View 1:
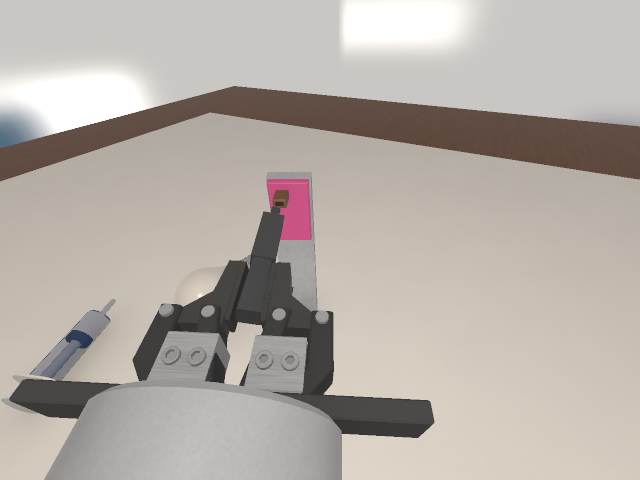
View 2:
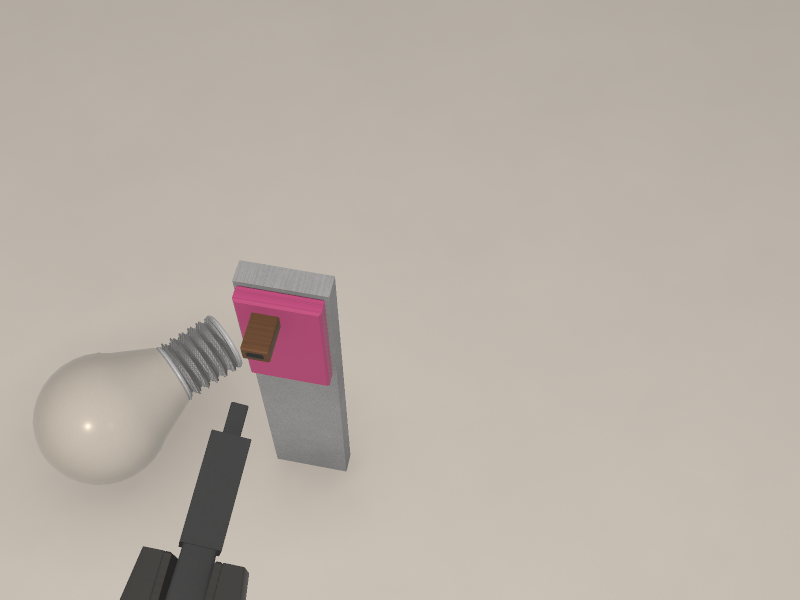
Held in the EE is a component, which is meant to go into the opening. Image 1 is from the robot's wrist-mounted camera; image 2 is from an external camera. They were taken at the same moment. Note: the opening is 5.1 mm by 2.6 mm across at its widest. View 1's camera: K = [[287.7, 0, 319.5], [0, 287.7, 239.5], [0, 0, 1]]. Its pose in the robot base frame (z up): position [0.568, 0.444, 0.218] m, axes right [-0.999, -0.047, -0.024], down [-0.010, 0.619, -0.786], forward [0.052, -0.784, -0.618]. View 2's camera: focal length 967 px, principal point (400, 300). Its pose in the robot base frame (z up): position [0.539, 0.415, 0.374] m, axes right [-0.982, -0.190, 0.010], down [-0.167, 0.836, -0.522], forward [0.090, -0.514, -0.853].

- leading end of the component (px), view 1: (276, 208)
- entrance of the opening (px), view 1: (279, 204)
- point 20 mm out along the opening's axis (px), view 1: (273, 222)
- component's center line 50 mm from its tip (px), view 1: (257, 284)
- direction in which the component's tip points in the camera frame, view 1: [0.05, -0.70, 0.71]
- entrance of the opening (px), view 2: (254, 356)
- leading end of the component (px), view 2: (239, 404)
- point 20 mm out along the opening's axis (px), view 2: (235, 418)
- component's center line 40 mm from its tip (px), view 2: (198, 552)
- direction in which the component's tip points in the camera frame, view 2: [0.19, -0.89, 0.41]
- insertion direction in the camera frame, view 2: [0.19, -0.84, 0.51]
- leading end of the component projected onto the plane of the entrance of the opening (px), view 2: (259, 342)
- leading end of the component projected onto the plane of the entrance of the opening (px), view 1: (281, 191)
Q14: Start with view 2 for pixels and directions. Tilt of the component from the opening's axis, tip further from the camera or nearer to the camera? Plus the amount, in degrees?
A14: nearer, 6°
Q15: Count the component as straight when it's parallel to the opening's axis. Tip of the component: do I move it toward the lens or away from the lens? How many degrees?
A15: Away from the lens, 6°
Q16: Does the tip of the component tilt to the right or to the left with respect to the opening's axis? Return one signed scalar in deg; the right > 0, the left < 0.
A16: -2
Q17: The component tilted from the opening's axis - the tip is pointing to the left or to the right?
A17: left
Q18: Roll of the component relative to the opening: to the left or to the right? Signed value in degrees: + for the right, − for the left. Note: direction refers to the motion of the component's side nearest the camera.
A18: 14
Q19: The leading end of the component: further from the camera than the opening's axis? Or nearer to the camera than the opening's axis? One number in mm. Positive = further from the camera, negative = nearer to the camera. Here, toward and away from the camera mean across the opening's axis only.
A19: -9.3
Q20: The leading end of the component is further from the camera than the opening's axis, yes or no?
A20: no
